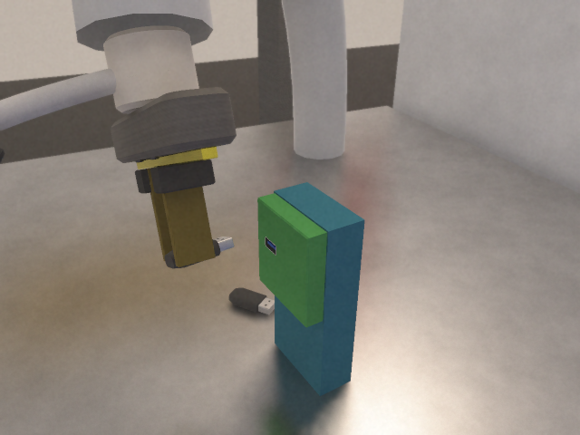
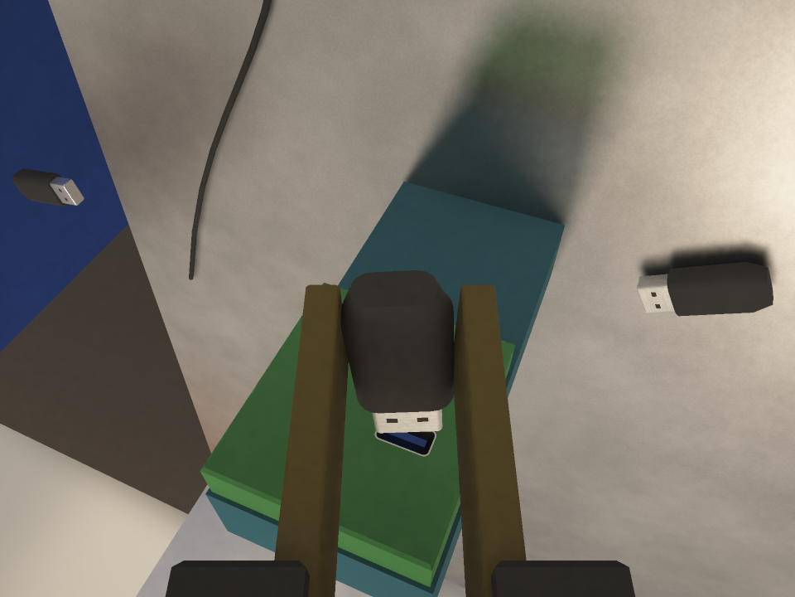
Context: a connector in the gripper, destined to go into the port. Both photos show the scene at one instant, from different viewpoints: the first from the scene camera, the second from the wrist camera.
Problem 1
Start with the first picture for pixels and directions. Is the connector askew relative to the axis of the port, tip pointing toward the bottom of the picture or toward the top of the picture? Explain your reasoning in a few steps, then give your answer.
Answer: Tip at (228, 241)
30 mm back along its center line: (186, 256)
If it were straight, that would be at (185, 254)
The difference has a component of 1.7 px toward the bottom of the picture
At about 1.61 px/mm, that's 1.7 / 1.61 = 1.1 mm
Its back end leans asin(1.1 / 30) = 2° that way, so its tip points toward the top of the picture
Answer: up

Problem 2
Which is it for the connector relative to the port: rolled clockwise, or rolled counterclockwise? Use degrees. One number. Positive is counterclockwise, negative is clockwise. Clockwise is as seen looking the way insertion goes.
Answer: 23

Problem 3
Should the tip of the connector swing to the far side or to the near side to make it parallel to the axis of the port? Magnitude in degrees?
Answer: 4° to the near side

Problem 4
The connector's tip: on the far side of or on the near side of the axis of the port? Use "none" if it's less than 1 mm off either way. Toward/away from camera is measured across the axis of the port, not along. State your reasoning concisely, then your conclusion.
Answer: The first picture: tip at (228, 241), port at (270, 246)
The second picture: tip at (408, 418), port at (405, 434)
Let g be the gap along the axis, d the offset away from the first picture's camera, and s the offset downward in the first picture
s ≈ -11.0 mm
In the first picture it looks 25.4 mm out along the axis: 0.91 g + 0.42 d + 0.01 s = 25.4
In the second picture it looks 0.6 mm across the axis (right is positive): 0.97 d - 0.23 s = 0.6
Solving: g = 29.0 mm, d = -2.0 mm
Answer: near side

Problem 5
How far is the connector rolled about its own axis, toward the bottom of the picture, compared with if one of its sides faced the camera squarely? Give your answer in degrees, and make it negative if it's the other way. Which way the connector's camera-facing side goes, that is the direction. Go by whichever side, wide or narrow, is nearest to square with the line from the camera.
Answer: 12
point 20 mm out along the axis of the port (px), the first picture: (244, 254)
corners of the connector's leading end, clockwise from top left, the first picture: (222, 236), (232, 237), (234, 247), (224, 245)
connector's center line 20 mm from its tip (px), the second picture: (402, 364)
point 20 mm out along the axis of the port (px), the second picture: (406, 394)
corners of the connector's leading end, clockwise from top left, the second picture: (376, 406), (441, 403), (442, 431), (375, 433)
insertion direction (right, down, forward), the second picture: [0.00, 0.64, 0.77]
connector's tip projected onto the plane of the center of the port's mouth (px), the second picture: (407, 475)
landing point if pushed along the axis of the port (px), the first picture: (267, 230)

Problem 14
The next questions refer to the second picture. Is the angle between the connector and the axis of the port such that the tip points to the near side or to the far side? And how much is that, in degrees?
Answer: 1° to the near side

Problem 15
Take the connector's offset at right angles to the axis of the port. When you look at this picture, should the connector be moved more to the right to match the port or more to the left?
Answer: left

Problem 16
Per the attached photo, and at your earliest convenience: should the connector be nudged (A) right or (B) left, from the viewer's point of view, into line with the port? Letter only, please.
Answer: B
